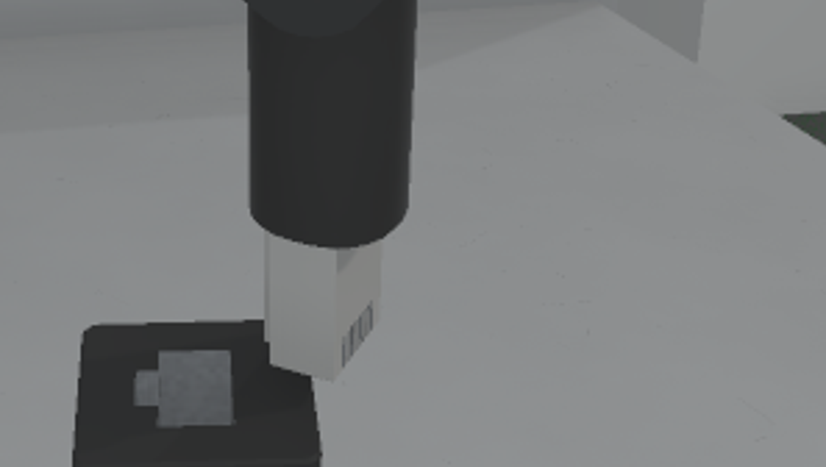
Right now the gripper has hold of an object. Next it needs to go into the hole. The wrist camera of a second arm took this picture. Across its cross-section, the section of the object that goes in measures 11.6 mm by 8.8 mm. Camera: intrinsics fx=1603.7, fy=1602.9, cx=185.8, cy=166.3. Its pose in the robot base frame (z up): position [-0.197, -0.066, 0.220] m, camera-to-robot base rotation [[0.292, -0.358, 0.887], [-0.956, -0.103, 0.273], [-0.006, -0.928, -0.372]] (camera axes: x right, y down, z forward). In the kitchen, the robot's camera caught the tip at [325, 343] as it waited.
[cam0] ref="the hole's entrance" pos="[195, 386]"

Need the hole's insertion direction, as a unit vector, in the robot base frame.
[0.11, 0.01, -0.99]

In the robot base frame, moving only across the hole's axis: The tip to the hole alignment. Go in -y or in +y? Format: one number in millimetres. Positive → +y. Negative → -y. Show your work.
Move right ≈ -12.8 mm, along [0.25, -0.97, 0.02]
Move away from the camera ≈ -4.3 mm, along [0.96, 0.25, 0.11]
y: -12.8 × -0.97 + -4.3 × 0.25 = 11.3 mm
Final answer: 11.3

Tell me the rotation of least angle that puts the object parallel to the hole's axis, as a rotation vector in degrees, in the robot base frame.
[0, 0, 0]

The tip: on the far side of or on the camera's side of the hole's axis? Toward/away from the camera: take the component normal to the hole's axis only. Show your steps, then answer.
Tip at [325, 343], hole at [195, 386]
Gap along the axis ≈ 2.1 mm
Pushed straight in, it lands at [325, 361]
Its miss has a component of 25.5 px away from the camera
Scale that way ≈ 5.99 px/mm
Offset = 25.5 / 5.99 = 4.3 mm
Final answer: far side

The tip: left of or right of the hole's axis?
right

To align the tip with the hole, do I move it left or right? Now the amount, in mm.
left, 12.8 mm

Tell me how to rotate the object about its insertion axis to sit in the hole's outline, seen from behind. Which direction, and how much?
Counterclockwise, 29 degrees

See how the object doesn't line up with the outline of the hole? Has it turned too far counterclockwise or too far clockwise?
clockwise
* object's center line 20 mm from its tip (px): [329, 164]
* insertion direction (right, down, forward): [0.03, 0.88, 0.47]
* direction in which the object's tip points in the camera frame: [0.03, 0.88, 0.47]
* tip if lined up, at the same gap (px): [194, 369]
